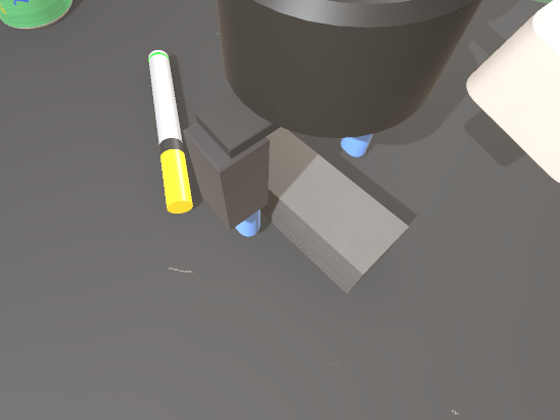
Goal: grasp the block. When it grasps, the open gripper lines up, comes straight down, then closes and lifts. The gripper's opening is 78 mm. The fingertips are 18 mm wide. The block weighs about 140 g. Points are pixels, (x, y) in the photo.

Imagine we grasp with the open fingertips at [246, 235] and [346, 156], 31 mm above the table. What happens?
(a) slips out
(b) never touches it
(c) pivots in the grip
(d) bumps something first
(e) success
e
